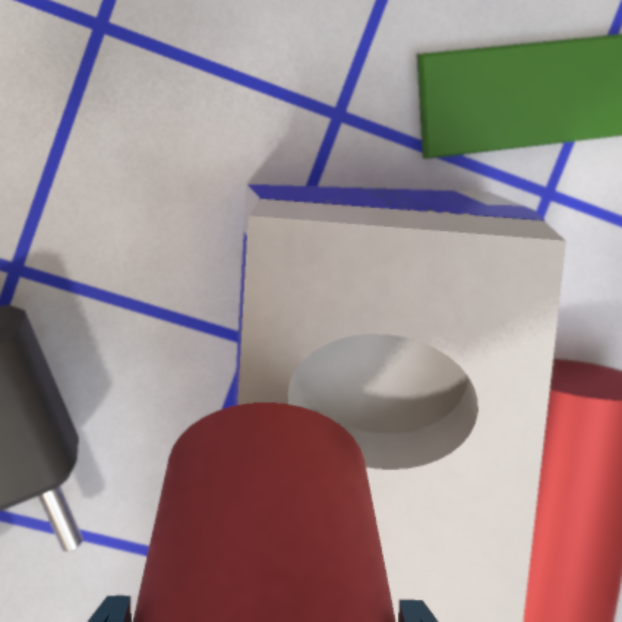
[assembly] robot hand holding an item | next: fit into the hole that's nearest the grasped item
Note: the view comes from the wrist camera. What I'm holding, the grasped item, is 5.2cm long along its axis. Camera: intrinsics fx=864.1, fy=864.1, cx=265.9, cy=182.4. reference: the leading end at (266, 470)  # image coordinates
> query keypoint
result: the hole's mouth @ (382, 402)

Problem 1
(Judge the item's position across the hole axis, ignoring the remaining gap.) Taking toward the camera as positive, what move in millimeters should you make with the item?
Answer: 8.6 mm
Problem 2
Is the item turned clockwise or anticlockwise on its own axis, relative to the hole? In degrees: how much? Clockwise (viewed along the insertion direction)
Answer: anticlockwise, 2.5 degrees
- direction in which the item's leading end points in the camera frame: [0.01, -0.22, 0.98]
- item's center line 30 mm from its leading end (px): (264, 606)
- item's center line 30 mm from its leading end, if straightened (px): (239, 587)
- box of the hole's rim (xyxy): [288, 334, 478, 469]
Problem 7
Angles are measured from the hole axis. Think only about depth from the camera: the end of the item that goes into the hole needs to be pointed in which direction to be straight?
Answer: Away from the camera
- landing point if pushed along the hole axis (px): (273, 438)
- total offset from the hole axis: 19.2 mm
